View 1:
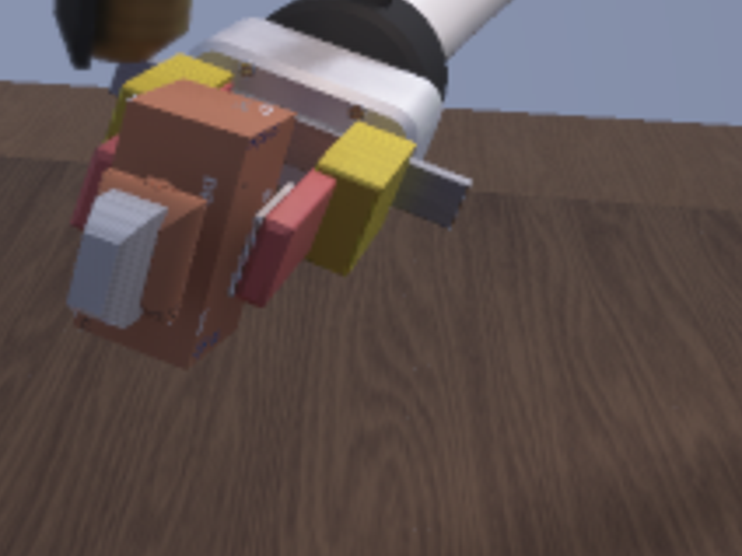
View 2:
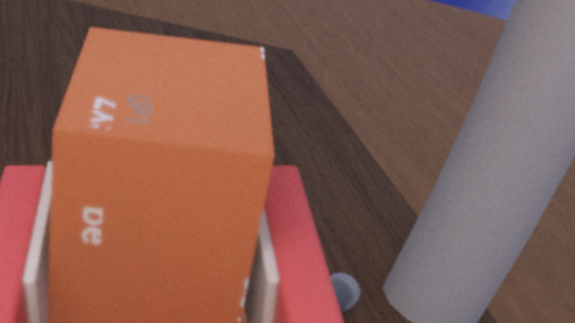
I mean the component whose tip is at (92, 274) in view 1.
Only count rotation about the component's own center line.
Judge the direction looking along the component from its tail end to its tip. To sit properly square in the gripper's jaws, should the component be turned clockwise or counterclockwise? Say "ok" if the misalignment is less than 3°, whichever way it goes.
Counterclockwise
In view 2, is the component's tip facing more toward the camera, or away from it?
Away
